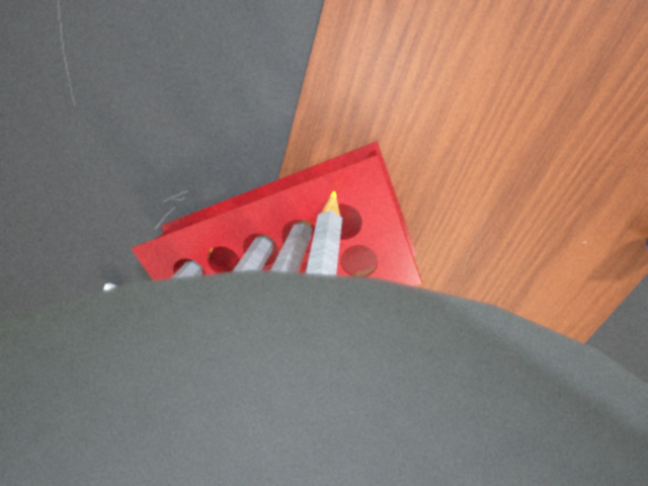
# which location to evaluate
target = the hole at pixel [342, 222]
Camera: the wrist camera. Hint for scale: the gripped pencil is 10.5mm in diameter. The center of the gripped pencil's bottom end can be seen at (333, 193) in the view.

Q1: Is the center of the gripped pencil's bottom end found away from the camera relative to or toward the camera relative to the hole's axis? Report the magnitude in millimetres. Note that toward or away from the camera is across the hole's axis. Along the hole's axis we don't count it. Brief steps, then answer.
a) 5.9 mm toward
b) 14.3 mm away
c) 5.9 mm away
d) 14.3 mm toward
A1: Leading end at (333, 193), hole at (342, 222)
Gap along the axis ≈ 4.2 mm
Pushed straight in, it lands at (334, 189)
Its miss has a component of 29.4 px toward the camera
Scale that way ≈ 2.06 px/mm
Offset = 29.4 / 2.06 = 14.3 mm
Answer: d
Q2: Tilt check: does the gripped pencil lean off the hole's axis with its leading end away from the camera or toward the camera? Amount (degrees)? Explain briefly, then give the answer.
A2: If it were straight, the gripped pencil would be seen about 20° from end-on
It's seen about 28° from end-on
Its back end leans 28 - 20 = 8° away from the camera, so its leading end points toward the camera
Answer: toward, 8°
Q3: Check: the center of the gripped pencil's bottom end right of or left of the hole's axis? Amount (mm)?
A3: left, 7.1 mm
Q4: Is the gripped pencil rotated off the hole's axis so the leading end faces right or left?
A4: left
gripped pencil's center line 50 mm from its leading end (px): (322, 266)
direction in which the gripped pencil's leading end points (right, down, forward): [0.10, -0.58, 0.81]
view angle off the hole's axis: 24°
